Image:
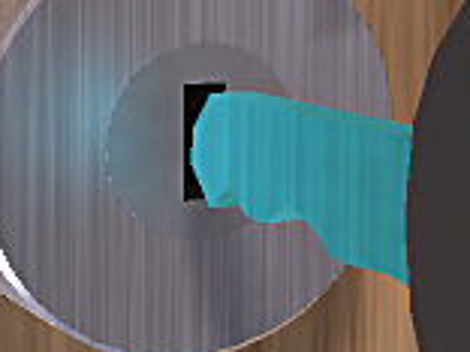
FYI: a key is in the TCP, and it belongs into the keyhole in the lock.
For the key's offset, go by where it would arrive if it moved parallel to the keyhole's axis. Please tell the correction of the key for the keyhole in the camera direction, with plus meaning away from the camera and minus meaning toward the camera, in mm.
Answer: +1 mm
